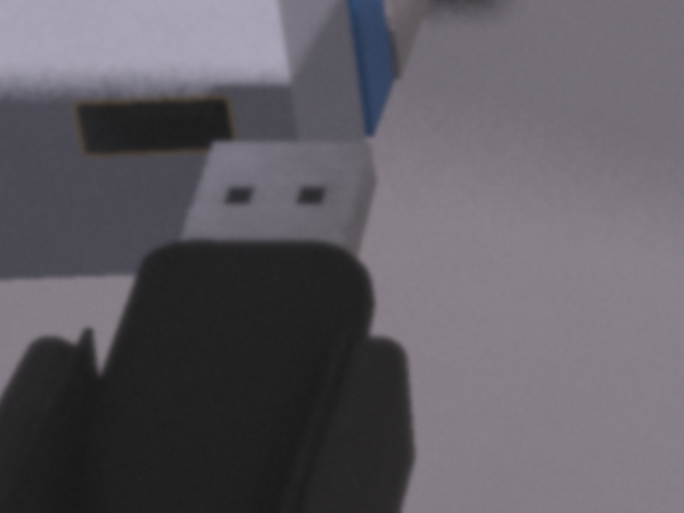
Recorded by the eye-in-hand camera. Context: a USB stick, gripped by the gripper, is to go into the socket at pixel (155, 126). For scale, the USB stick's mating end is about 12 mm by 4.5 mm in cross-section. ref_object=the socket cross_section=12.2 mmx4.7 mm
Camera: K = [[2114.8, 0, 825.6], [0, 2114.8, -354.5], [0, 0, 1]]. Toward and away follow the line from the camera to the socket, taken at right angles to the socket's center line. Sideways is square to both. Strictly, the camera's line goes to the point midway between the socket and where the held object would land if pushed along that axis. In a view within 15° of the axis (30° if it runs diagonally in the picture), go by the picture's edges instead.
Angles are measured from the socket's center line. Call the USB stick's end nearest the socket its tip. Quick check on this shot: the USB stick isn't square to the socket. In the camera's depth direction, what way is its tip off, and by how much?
Toward the camera, 11°
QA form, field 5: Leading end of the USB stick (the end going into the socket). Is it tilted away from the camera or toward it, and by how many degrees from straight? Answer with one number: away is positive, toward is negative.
-11°
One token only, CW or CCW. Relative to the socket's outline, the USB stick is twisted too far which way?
CW
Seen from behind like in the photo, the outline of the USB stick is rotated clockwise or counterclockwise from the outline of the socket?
clockwise
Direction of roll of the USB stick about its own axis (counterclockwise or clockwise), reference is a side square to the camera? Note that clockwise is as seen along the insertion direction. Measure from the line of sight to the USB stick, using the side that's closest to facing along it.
Counterclockwise
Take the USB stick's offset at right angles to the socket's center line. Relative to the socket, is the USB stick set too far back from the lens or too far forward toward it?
Too far forward toward the lens, 9 mm.
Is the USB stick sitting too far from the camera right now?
No
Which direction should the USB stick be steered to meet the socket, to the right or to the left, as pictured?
It should be steered to the left.
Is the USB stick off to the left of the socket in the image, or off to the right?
It's off to the right.
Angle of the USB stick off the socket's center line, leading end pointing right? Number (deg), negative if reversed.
-5
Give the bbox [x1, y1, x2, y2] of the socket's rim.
[75, 97, 235, 154]
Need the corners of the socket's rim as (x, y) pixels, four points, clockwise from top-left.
(75, 103), (227, 97), (235, 148), (85, 154)
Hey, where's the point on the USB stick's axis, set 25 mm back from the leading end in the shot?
(213, 437)
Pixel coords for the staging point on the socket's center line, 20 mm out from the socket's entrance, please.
(72, 278)
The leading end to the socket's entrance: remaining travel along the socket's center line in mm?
9 mm
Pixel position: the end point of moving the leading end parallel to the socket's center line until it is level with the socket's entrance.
(323, 96)
